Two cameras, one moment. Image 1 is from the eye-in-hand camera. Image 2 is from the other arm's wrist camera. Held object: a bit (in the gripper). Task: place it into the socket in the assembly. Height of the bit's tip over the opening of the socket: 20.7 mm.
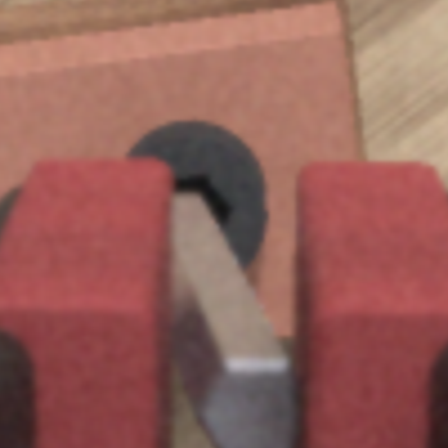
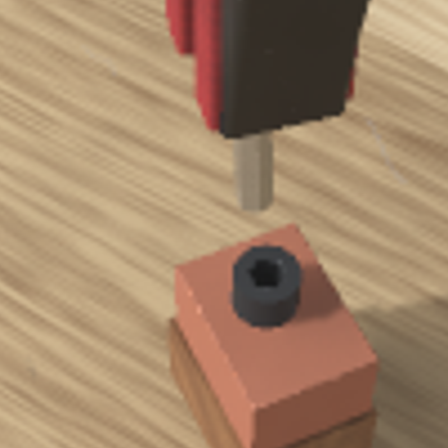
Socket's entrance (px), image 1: (188, 215)
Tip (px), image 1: (176, 232)
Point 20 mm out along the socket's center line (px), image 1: (183, 276)
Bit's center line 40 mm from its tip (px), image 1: (239, 376)
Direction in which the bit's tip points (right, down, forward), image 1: [-0.10, -0.24, 0.97]
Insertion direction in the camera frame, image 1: [0.00, -0.26, 0.97]
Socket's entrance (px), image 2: (267, 273)
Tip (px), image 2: (254, 201)
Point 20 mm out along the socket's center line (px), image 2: (272, 197)
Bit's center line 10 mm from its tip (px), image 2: (253, 154)
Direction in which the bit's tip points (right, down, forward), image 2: [0.06, 0.73, 0.68]
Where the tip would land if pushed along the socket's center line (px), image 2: (250, 279)
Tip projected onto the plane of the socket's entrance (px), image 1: (182, 174)
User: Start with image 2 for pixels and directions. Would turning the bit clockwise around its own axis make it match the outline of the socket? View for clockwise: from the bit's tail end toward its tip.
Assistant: No
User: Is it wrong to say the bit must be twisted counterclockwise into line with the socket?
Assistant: No
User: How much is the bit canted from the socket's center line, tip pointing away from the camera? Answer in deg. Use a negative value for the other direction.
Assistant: -4.9
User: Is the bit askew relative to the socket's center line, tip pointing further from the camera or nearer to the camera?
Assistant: Nearer
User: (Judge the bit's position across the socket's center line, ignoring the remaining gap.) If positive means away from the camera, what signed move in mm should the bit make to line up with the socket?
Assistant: +1 mm
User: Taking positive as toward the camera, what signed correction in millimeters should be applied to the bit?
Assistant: -1 mm
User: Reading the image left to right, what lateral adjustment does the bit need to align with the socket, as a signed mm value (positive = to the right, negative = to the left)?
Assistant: +3 mm
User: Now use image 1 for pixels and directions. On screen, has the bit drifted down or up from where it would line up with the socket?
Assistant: Up
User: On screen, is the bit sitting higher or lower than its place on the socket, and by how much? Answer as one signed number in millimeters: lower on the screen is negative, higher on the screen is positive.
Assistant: +3 mm
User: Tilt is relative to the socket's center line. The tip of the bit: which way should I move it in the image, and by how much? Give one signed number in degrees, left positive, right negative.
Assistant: -5.8°
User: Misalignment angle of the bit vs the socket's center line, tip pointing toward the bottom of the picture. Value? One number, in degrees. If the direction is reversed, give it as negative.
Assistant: 1.4
